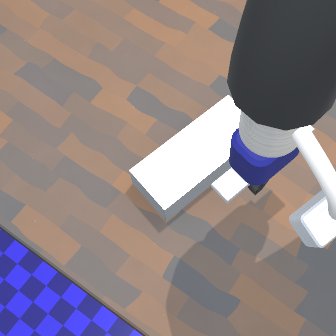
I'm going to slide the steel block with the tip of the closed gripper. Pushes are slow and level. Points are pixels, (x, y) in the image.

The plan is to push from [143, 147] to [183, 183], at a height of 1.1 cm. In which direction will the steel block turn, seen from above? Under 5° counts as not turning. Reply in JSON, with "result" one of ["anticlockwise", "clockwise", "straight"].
{"result": "anticlockwise"}
